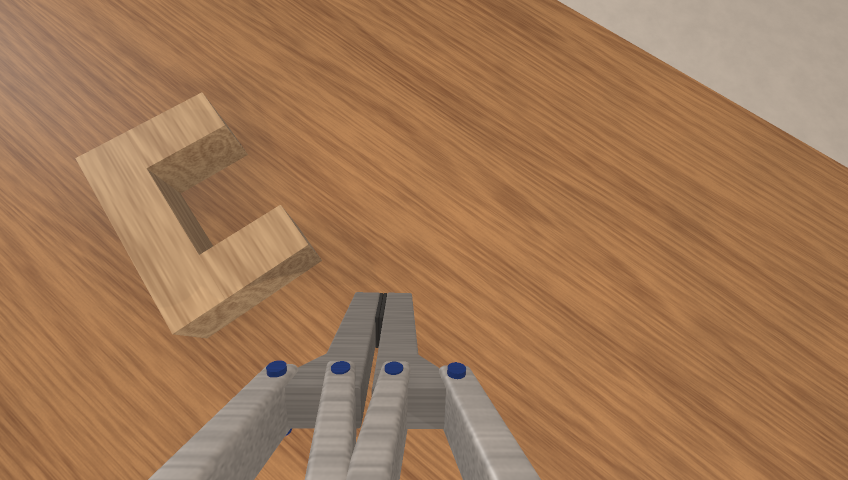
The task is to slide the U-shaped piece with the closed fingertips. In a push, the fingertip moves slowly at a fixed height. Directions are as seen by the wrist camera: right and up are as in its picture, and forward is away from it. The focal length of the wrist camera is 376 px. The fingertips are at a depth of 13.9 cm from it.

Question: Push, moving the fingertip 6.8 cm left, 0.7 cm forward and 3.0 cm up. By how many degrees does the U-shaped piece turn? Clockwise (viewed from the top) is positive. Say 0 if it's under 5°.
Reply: 0

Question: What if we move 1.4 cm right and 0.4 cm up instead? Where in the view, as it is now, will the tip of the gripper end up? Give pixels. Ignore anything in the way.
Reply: [422, 297]
